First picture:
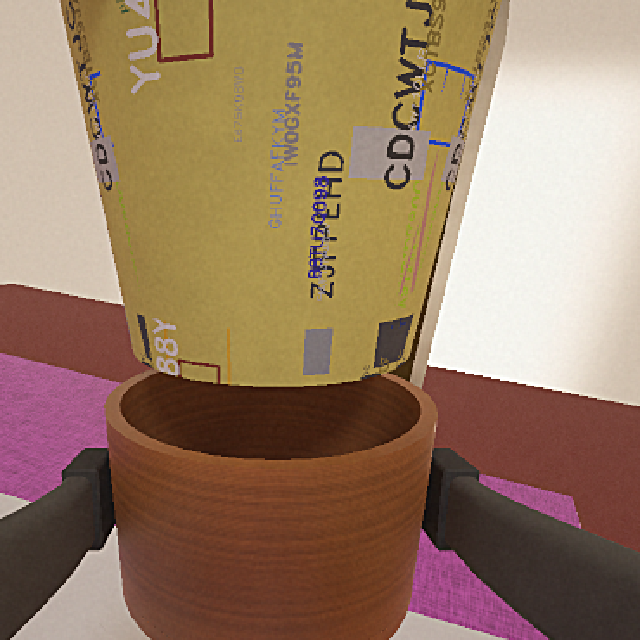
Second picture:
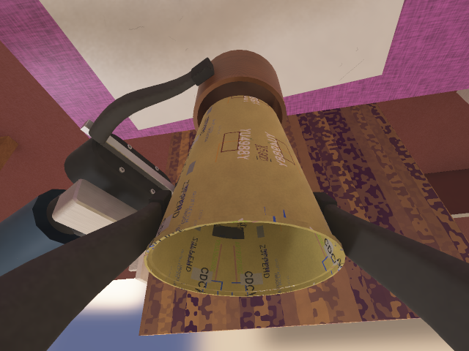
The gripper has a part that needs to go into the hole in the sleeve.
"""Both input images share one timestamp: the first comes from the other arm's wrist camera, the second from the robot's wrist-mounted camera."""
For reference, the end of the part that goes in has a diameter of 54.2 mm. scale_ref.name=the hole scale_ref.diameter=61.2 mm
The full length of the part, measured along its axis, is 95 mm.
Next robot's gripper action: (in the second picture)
It's lined up and straight, so slide it straight in.
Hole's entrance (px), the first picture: (268, 395)
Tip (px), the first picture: (269, 344)
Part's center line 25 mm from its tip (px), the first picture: (272, 211)
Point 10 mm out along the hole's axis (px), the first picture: (269, 349)
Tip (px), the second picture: (239, 131)
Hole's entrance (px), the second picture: (239, 122)
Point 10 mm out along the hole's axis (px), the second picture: (239, 130)
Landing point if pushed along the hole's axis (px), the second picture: (239, 122)
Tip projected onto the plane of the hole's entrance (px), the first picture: (268, 395)
